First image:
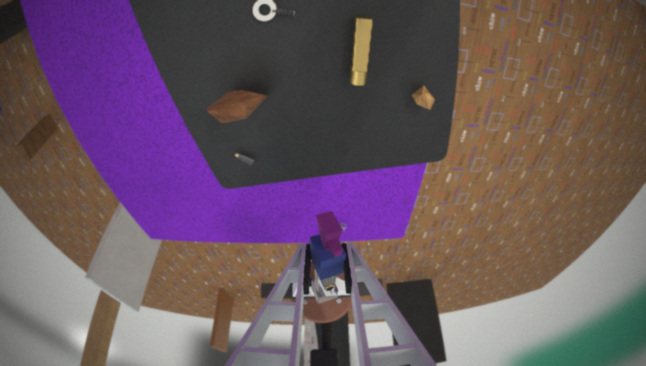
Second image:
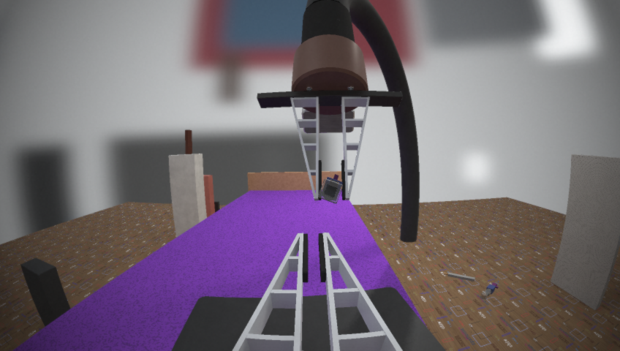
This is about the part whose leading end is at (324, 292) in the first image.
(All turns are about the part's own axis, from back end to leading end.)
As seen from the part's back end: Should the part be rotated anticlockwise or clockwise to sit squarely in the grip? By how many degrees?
Clockwise, 20 deg

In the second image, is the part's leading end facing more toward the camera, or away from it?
Toward

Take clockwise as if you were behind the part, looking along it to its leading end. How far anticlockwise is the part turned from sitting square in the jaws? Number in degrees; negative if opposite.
20
